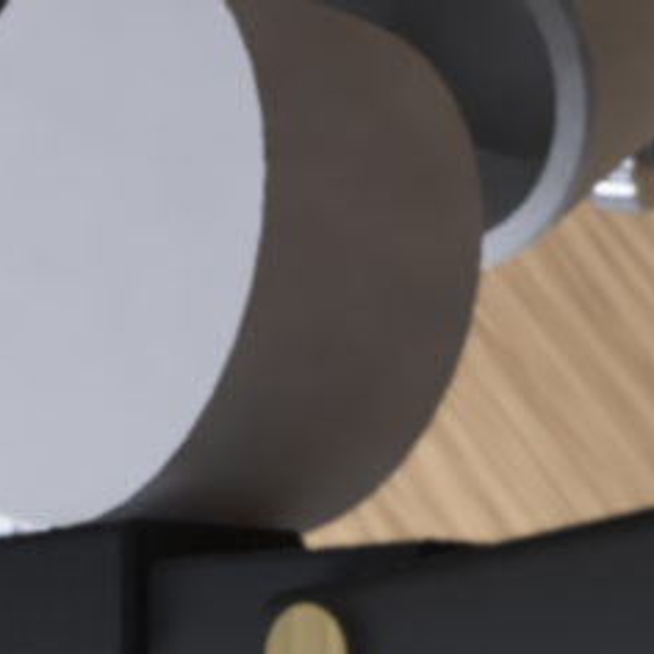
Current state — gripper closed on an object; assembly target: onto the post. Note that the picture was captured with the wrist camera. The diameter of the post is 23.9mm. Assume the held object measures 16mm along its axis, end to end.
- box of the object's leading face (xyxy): [117, 21, 486, 540]

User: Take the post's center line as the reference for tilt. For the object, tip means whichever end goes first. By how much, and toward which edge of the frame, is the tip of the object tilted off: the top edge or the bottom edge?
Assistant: 34° toward the bottom edge

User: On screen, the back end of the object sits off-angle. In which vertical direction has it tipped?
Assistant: Up

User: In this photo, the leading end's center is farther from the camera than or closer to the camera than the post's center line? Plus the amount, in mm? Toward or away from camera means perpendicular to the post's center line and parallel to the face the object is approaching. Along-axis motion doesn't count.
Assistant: farther, 3 mm

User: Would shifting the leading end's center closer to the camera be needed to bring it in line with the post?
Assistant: yes
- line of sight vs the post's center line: 37°
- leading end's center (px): (278, 287)
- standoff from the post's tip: 15 mm

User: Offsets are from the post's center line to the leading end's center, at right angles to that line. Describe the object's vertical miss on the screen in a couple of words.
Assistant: Too far down

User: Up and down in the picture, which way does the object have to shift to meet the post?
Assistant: Up
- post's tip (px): (408, 94)
